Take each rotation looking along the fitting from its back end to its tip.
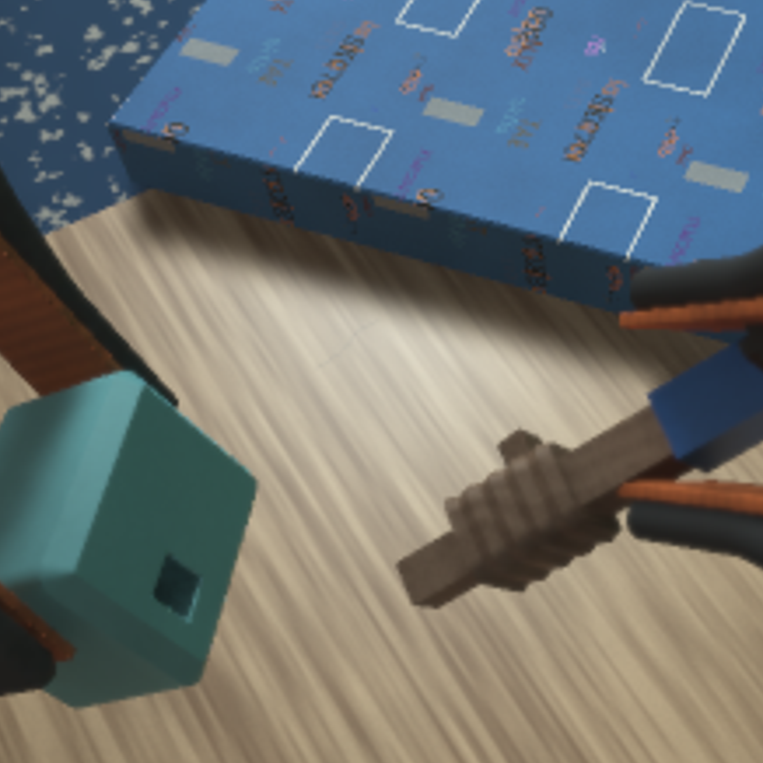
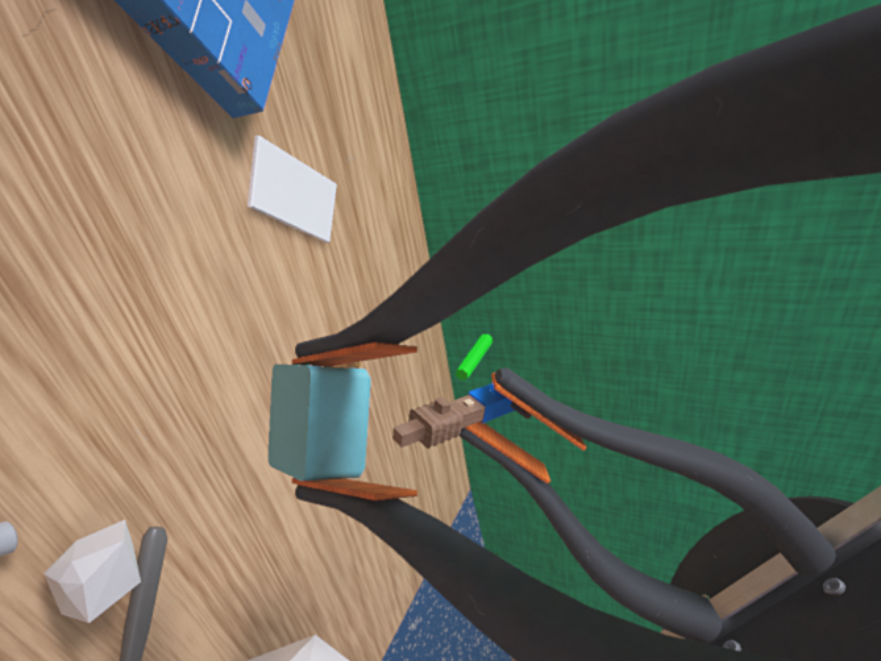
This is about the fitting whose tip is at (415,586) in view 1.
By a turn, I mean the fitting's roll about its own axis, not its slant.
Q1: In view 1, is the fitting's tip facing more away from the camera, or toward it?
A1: Away

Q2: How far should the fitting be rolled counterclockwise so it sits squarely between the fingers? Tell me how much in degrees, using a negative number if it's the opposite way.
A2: 13
